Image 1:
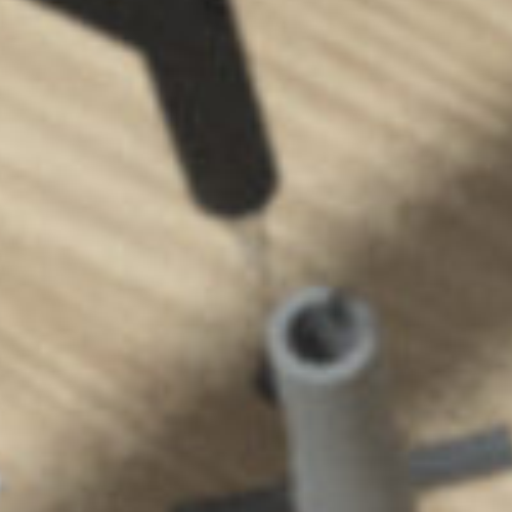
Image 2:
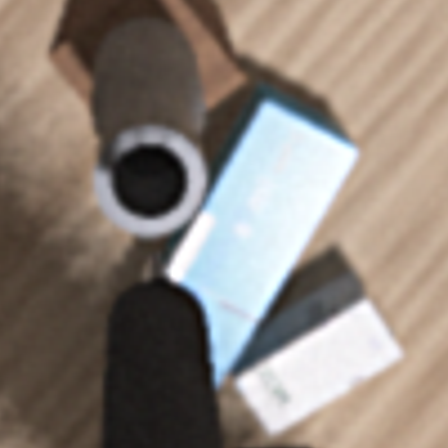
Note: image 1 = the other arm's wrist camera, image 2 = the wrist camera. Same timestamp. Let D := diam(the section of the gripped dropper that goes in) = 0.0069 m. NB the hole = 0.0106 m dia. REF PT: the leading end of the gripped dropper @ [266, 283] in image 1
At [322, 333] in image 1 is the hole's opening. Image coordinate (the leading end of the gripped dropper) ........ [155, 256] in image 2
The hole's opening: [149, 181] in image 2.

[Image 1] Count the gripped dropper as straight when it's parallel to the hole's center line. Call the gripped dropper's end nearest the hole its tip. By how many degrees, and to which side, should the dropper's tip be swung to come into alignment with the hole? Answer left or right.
1.9 degrees, left
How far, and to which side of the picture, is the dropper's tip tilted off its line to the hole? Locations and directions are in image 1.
1.9° to the right
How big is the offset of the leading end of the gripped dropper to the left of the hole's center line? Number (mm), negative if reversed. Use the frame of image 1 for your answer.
5.8
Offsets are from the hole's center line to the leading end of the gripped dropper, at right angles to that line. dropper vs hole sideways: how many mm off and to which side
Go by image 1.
5.8 mm, left
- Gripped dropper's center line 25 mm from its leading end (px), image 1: [234, 182]
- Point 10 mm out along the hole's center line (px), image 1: [314, 297]
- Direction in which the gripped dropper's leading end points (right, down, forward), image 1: [0.00, 0.46, 0.89]
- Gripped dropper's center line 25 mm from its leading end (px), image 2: [157, 325]
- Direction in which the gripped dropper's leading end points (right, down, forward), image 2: [-0.04, -0.24, 0.97]
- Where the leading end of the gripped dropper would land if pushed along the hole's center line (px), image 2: [154, 223]
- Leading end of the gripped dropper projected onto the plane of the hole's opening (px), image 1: [280, 342]
